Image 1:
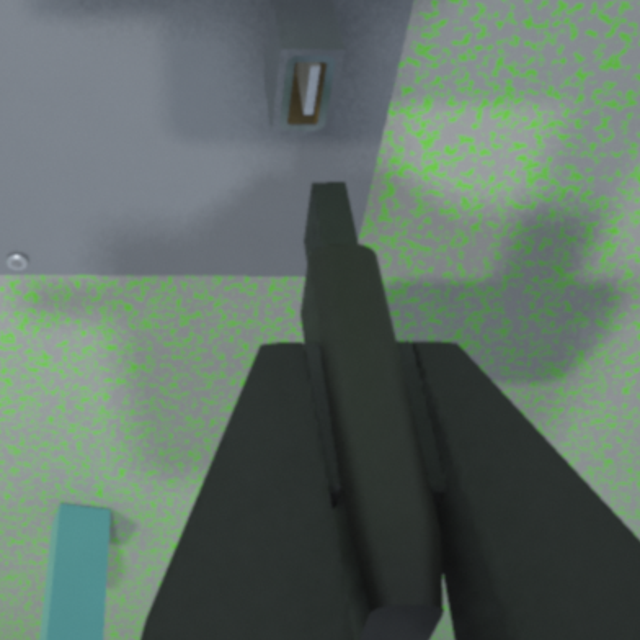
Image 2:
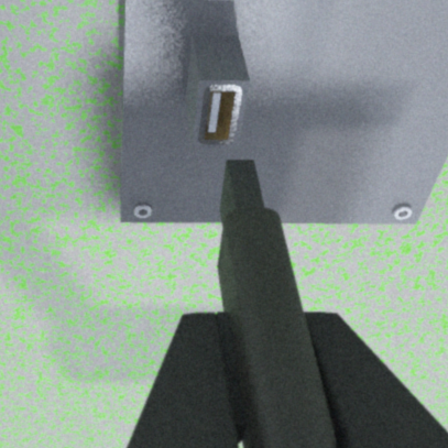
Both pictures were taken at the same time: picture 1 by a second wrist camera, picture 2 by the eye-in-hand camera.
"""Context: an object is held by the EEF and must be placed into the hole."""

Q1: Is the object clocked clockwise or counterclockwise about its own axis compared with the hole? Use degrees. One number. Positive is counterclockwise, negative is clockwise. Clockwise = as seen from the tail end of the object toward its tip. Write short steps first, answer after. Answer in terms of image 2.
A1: Across its tip, its midline runs from [222, 185] to [249, 184]
Matched to the hole, that would run from [222, 184] to [249, 185]
So it's rolled about 1° counterclockwise
Answer: +1

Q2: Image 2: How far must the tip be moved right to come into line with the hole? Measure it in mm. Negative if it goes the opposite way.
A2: -0.6

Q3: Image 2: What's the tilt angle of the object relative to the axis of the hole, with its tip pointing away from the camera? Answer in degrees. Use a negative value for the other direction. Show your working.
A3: If it were straight, the object would be seen about 46° from end-on
It's seen about 46° from end-on
Its tail end leans 46 - 46 = 0°
Answer: 0

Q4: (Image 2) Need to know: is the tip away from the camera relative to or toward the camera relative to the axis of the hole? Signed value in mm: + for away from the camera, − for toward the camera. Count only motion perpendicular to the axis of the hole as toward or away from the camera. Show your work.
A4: Image 2: tip at [236, 184], hole at [219, 115]
Image 1: tip at [323, 212], hole at [306, 94]
Let g be the gap along the axis, d the offset away from image 2's camera, and s the offset to the right in image 2
s ≈ 0.6 mm
In image 2 it looks 11.7 mm out along the axis: 0.65 g + 0.76 d = 11.7
In image 1 it looks 16.0 mm out along the axis: 0.65 g - 0.76 d = 16.0
Solving: g = 21.3 mm, d = -2.8 mm
Answer: -2.8

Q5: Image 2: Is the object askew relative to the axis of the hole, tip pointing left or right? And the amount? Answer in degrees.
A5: 0°
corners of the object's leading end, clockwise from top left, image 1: [311, 180], [345, 180], [335, 241], [303, 241]
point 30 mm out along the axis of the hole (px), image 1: [334, 247]
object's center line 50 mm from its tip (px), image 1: [396, 620]
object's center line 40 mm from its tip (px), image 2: [281, 421]
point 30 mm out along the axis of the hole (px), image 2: [242, 236]
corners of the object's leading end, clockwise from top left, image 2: [226, 158], [254, 158], [245, 209], [219, 209]
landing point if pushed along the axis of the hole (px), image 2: [220, 104]
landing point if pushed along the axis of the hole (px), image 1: [305, 108]

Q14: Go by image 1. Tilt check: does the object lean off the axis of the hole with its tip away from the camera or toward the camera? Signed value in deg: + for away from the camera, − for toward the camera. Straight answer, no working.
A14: 0
